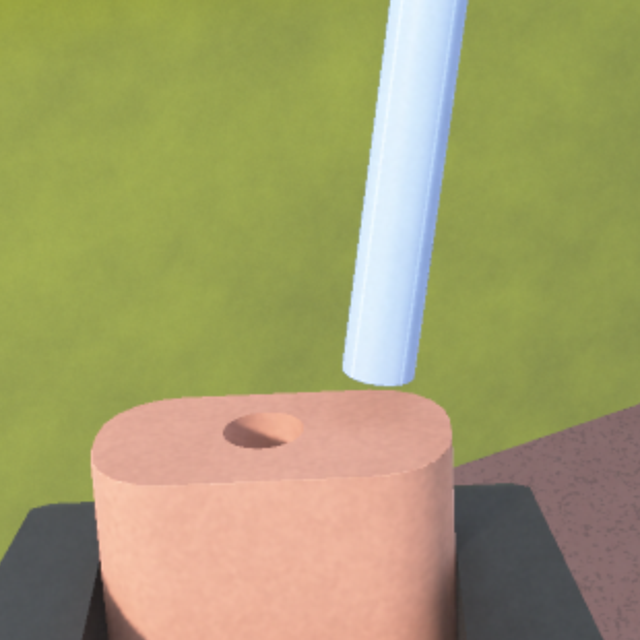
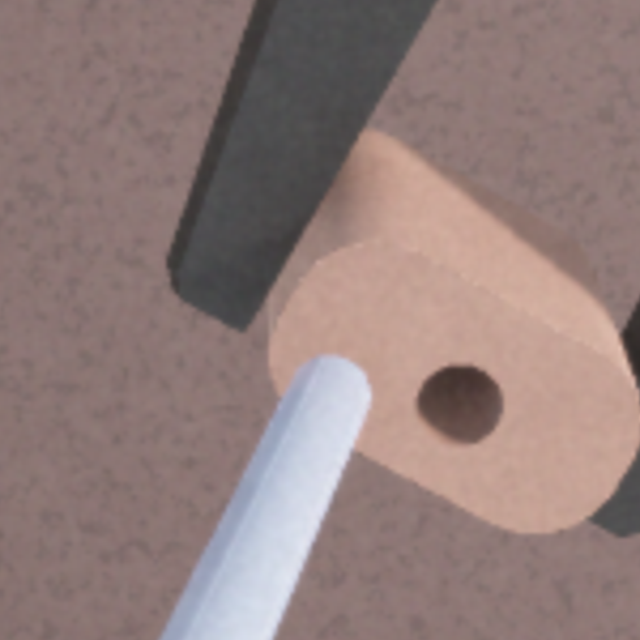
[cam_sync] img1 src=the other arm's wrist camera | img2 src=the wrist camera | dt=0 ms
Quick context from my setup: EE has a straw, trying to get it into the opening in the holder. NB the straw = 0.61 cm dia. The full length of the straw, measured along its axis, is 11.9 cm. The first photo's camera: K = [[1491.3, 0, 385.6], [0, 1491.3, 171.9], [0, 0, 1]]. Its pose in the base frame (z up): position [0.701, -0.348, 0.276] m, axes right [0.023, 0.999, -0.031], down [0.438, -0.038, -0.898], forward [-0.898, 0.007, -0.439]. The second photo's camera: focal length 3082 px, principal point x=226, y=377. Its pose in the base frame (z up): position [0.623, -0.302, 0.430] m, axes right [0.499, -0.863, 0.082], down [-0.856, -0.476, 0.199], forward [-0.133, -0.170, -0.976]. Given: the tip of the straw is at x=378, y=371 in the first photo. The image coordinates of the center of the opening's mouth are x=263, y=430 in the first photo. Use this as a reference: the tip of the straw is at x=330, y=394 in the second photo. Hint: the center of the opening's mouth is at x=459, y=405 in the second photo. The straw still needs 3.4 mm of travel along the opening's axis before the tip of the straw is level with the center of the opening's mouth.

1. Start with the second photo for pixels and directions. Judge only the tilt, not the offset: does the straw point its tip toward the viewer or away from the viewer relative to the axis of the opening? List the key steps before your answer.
Tip at x=330, y=394
30 mm back along its center line: x=264, y=536
If it were straight, that would be at x=343, y=553
The difference has a component of 24.4 px toward the viewer
At about 14.1 px/mm, that's 24.4 / 14.1 = 1.7 mm
Its rear end leans asin(1.7 / 30) = 3° that way, so its tip points away from the viewer
Answer: away

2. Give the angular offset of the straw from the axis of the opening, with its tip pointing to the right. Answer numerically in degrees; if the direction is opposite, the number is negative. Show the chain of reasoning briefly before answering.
Tip at x=330, y=394
30 mm back along its center line: x=264, y=536
If it were straight, that would be at x=343, y=553
The difference has a component of 75.6 px to the left
At about 15.28 px/mm, that's 75.6 / 15.28 = 4.9 mm
Its rear end leans asin(4.9 / 30) = 9° that way, so its tip points to the right
Answer: 9

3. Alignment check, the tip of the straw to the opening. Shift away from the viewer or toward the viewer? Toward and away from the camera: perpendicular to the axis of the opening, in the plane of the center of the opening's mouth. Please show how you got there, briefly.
The second photo: tip at x=330, y=394, opening at x=459, y=405
The first photo: tip at x=378, y=371, opening at x=263, y=430
Let g be the gap along the axis, d the offset away from the second photo's camera, and s the offset to the right in the second photo
s ≈ -9.5 mm
In the second photo it looks -2.6 mm out along the axis: 0.36 g + 0.93 d + 0.05 s = -2.6
In the first photo it looks 4.1 mm out along the axis: 0.9 g + 0.36 d - 0.24 s = 4.1
Solving: g = 3.5 mm, d = -3.6 mm
Answer: away

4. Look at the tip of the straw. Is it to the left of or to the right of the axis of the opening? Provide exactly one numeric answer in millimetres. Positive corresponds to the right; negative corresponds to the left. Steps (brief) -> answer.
Tip at x=330, y=394, opening at x=459, y=405
Gap along the axis ≈ 3.4 mm
Pushed straight in, it lands at x=328, y=378
Its miss has a component of 125.8 px to the left
Scale that way ≈ 13.23 px/mm
Offset = 125.8 / 13.23 = 9.5 mm
Answer: -9.5
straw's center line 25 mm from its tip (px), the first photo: x=418, y=80
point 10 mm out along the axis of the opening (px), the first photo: x=256, y=317
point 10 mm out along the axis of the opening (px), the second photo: x=468, y=453
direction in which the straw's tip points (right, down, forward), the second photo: [0.17, -0.30, 0.94]
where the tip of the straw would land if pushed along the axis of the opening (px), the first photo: x=379, y=408
